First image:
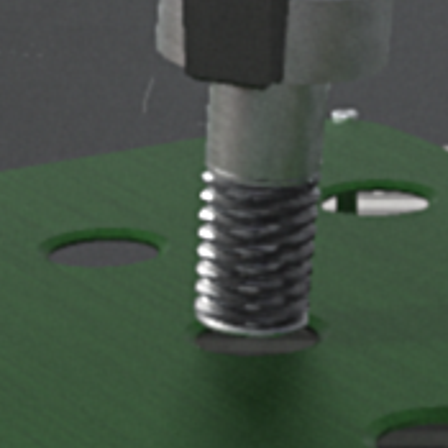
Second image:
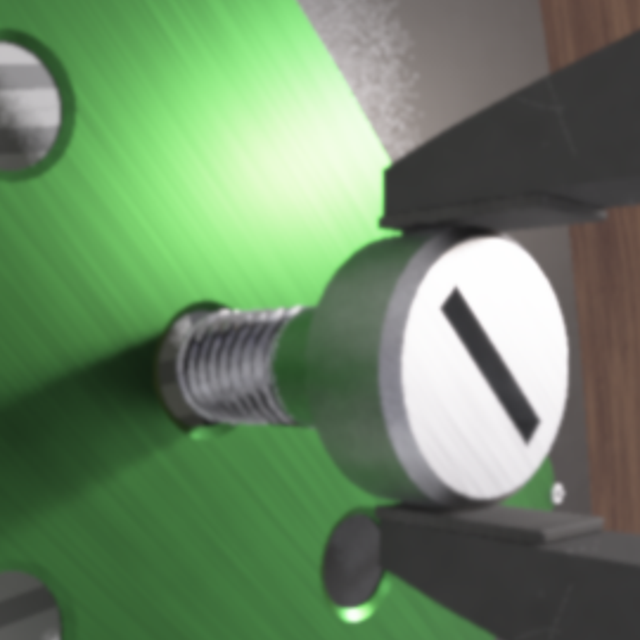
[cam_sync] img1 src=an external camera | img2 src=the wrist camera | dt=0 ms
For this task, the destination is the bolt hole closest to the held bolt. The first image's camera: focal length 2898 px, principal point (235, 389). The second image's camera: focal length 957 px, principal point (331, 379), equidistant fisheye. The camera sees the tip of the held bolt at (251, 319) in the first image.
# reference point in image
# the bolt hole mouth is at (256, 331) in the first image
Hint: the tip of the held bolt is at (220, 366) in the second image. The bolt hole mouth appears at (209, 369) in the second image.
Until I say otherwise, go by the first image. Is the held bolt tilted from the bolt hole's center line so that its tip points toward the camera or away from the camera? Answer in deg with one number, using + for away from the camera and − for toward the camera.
2

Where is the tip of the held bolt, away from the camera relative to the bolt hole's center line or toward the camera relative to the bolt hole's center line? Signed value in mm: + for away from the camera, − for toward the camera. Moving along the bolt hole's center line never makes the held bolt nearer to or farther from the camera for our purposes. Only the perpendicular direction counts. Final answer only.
-0.4

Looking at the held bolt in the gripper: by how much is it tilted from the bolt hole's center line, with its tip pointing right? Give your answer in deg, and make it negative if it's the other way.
-6
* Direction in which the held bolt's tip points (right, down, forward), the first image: [-0.07, 0.93, 0.37]
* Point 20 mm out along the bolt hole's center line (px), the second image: (286, 370)
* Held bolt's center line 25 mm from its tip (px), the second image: (309, 367)
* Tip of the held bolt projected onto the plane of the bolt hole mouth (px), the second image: (212, 366)
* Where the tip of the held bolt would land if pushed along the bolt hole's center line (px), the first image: (251, 332)

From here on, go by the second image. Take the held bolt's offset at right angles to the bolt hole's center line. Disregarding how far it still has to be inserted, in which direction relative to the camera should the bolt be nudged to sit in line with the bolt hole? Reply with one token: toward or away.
toward

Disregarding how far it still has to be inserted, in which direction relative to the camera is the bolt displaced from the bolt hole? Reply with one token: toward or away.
away
